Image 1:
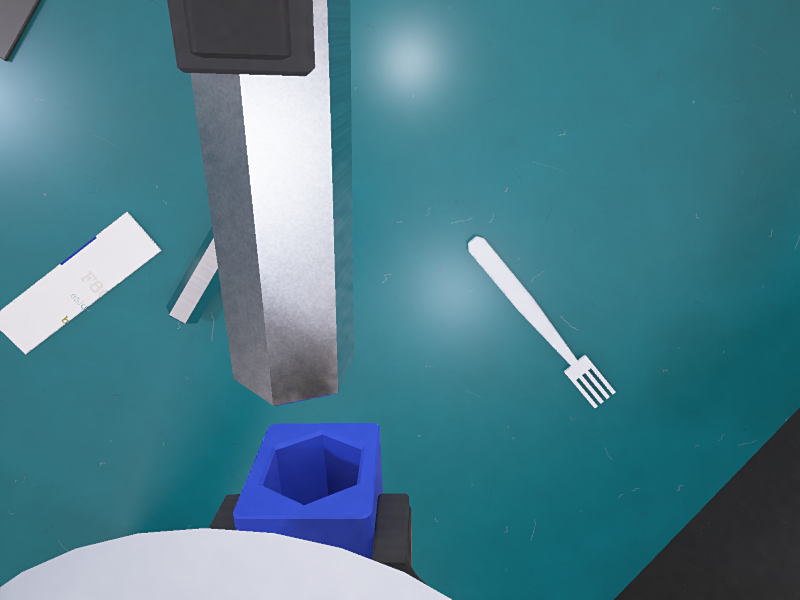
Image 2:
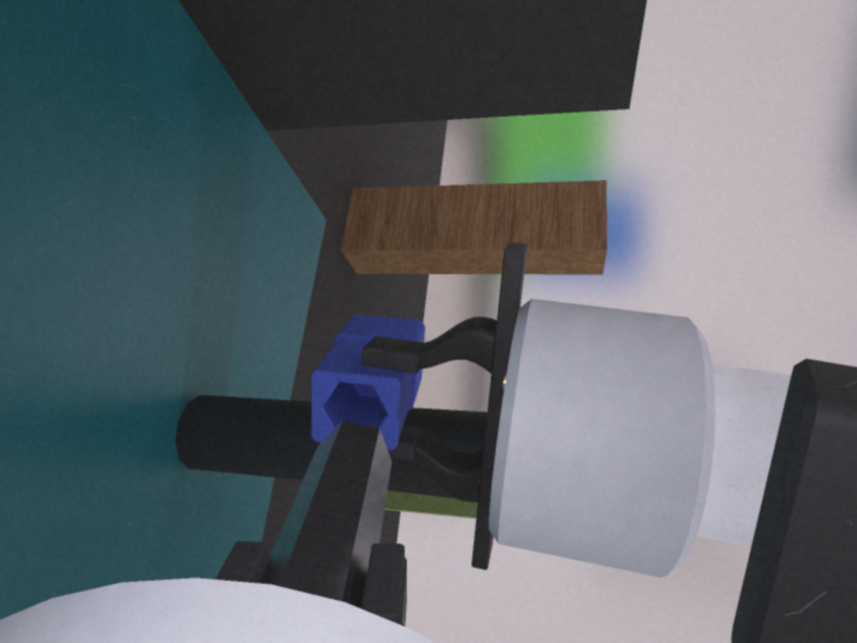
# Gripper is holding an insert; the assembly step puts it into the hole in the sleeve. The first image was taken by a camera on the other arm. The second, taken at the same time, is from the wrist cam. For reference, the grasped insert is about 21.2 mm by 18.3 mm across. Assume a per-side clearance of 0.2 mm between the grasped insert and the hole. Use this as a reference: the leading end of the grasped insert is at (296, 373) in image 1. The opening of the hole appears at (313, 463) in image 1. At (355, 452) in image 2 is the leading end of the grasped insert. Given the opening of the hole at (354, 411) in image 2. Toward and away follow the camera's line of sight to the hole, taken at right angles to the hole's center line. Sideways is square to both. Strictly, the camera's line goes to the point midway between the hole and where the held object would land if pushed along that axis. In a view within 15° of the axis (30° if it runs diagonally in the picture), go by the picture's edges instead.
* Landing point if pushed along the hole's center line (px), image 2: (372, 412)
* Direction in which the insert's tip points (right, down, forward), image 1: [-0.03, 0.88, 0.47]
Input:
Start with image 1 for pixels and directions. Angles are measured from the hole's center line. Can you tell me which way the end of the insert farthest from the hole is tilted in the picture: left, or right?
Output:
Right
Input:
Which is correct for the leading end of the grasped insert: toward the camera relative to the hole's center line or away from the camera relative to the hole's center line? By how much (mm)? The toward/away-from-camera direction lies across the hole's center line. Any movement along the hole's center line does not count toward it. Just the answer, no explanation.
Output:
Toward, 6.0 mm
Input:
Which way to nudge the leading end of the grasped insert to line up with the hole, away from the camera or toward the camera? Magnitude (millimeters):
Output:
Away, 6.0 mm
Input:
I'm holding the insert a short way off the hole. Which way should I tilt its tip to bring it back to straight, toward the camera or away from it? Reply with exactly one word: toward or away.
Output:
toward
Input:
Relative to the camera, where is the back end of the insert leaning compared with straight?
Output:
Toward the camera
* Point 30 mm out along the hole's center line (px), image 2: (329, 459)
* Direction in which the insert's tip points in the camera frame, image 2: [0.01, -0.24, 0.97]
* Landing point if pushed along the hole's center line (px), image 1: (309, 484)
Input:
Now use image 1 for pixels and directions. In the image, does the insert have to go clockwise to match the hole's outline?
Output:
No.
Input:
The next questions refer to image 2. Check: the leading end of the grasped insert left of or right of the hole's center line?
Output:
Right
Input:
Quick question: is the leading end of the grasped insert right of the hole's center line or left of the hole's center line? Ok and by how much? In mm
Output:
Right, 5.7 mm
